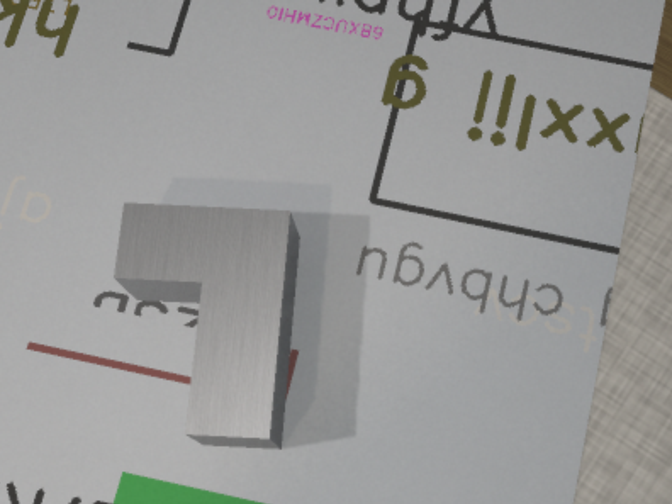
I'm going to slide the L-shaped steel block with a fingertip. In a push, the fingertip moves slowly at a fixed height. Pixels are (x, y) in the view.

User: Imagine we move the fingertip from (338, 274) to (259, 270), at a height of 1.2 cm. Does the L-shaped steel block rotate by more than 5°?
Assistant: Yes
